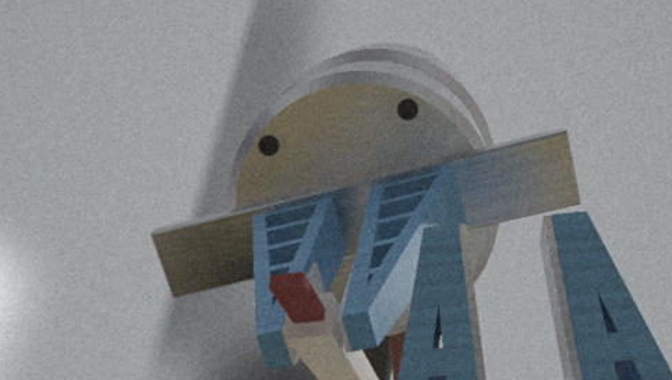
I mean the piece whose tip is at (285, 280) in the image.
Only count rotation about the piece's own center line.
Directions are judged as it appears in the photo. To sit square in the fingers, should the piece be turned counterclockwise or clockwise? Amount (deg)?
Counterclockwise, 7°
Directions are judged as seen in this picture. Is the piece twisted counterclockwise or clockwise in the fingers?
Clockwise
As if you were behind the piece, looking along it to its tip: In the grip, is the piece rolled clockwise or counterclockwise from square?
Counterclockwise
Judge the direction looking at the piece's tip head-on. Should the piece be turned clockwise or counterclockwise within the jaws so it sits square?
Counterclockwise
